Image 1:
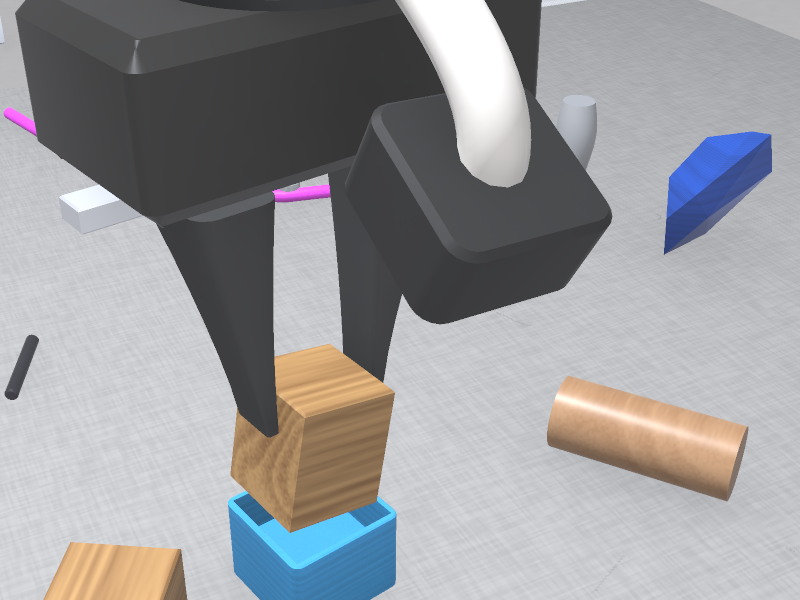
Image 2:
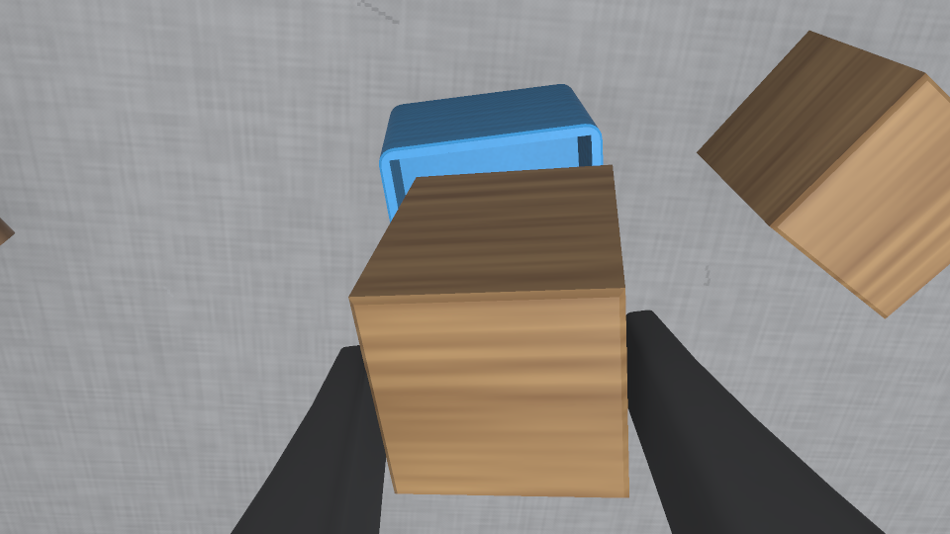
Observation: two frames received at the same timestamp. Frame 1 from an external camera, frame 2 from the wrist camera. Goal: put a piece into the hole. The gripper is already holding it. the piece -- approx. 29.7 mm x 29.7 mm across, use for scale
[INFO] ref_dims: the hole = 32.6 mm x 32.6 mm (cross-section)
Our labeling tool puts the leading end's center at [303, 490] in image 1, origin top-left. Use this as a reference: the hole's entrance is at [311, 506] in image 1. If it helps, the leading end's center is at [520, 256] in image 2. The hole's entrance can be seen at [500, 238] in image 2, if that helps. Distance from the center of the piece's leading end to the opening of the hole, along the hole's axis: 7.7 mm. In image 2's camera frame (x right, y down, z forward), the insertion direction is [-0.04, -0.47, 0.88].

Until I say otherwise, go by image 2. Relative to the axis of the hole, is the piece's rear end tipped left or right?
Left
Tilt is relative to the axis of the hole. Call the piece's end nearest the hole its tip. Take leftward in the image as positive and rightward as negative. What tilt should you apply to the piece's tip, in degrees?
10°
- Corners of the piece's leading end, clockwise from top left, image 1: [233, 478], [314, 452], [372, 503], [290, 533]
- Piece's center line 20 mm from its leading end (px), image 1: [311, 430]
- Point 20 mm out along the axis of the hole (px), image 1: [309, 452]
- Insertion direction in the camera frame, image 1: [-0.01, 0.86, 0.52]
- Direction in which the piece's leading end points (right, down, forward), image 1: [-0.15, 0.90, 0.42]
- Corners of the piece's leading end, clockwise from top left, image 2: [421, 179], [607, 167], [612, 327], [446, 331]
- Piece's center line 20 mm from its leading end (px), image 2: [509, 324]
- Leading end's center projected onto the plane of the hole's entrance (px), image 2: [516, 235]
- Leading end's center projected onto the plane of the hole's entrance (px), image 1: [303, 511]
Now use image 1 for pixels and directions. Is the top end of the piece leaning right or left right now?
Right
